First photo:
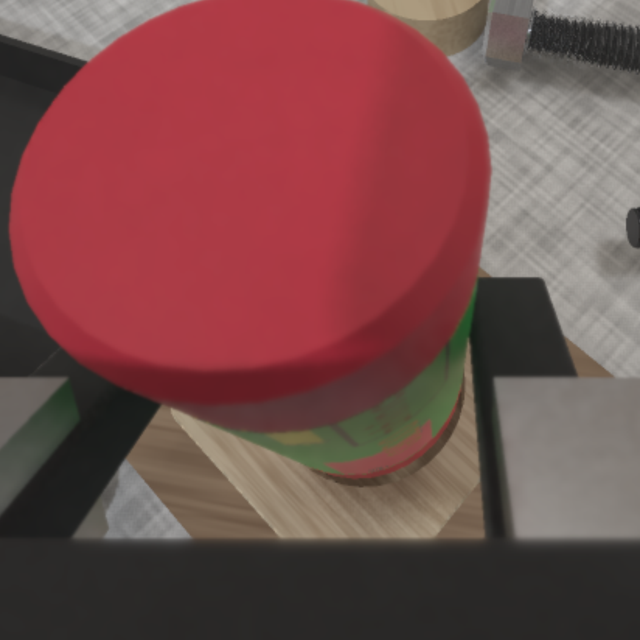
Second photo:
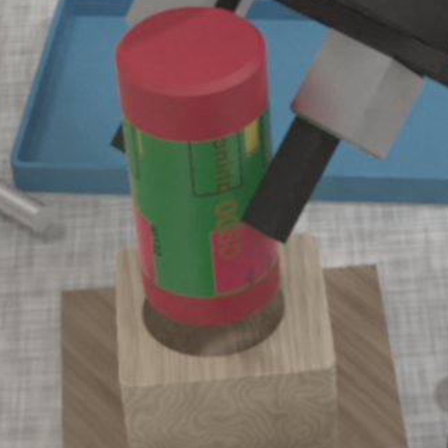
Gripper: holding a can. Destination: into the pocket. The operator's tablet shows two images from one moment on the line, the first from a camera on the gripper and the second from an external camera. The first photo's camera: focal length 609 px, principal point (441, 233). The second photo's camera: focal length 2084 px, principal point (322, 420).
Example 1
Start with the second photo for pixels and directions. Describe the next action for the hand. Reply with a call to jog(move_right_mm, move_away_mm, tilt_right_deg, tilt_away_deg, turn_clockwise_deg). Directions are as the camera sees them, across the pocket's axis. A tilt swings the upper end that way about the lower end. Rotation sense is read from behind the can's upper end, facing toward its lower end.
jog(-0.2, -0.1, 0, 0, 0)
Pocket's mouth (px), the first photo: (369, 382)
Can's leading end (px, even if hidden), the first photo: (364, 374)
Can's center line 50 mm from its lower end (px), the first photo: (320, 289)
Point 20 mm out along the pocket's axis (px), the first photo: (357, 360)
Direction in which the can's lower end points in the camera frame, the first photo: [0.00, 0.43, 0.90]
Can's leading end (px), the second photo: (211, 283)
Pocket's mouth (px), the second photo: (213, 308)
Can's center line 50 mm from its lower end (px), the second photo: (199, 145)
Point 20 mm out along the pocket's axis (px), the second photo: (208, 255)
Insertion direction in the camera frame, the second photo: [0.03, 0.71, 0.71]
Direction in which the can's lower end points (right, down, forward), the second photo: [0.03, 0.71, 0.71]
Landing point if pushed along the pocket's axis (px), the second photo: (214, 307)
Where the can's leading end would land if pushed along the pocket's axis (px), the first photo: (369, 383)
